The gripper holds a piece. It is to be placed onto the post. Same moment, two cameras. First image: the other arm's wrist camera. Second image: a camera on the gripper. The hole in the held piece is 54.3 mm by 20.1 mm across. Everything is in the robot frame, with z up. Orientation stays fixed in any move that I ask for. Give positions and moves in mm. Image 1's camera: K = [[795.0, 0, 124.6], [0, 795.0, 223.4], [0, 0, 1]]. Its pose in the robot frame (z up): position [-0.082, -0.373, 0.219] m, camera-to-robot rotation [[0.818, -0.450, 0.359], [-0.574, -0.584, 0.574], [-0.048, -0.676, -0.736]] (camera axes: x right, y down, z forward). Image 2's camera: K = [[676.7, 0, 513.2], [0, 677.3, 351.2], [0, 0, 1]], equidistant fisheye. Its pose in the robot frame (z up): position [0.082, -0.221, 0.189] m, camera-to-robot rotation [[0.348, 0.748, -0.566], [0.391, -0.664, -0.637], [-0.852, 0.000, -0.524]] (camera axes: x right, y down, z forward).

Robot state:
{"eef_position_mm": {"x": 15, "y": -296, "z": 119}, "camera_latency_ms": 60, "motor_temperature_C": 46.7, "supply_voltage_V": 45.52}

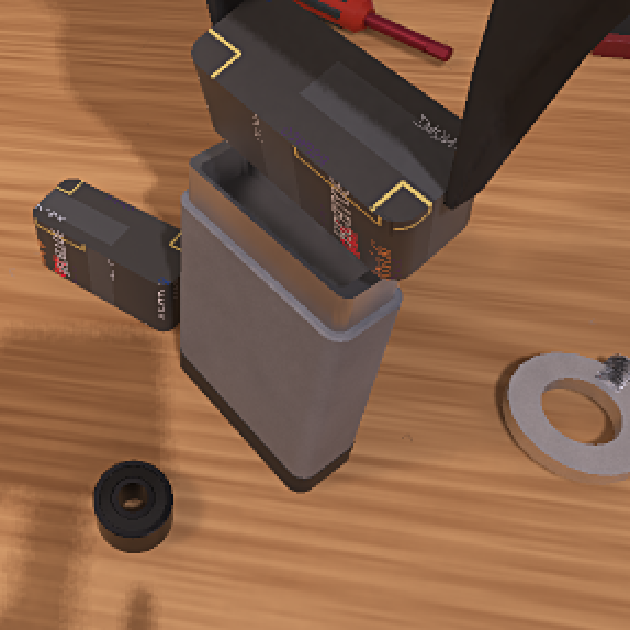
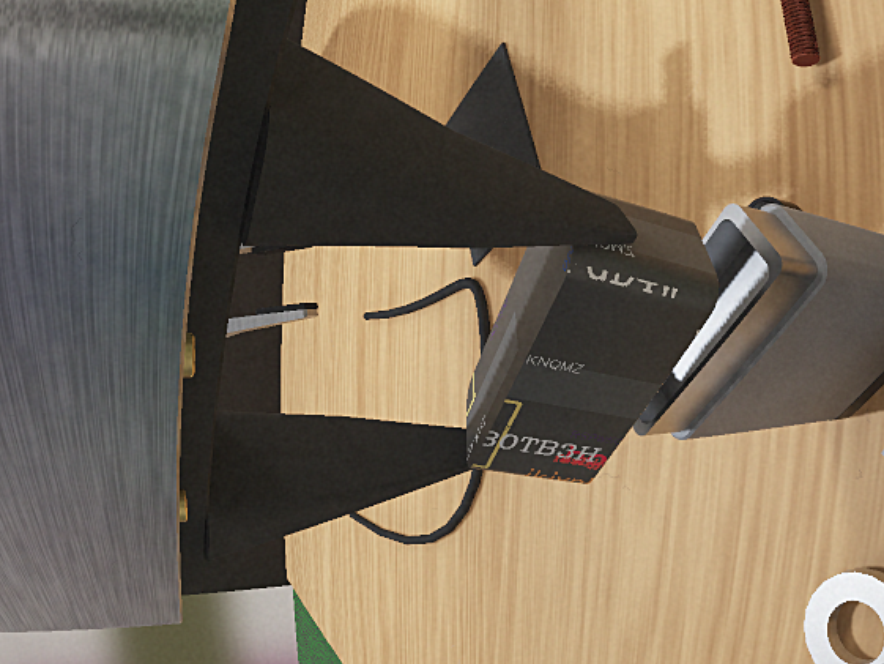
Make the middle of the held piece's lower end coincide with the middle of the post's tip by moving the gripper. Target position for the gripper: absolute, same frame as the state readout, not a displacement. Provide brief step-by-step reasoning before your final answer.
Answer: Now at {"x": 15, "y": -296, "z": 119}
Move by {"x": -5, "y": 5, "z": -14}
x: 15 - 5 = 10
y: -296 + 5 = -291
z: 119 - 14 = 105
Final answer: {"x": 10, "y": -291, "z": 105}

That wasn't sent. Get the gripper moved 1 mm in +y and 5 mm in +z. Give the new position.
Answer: {"x": 15, "y": -295, "z": 124}
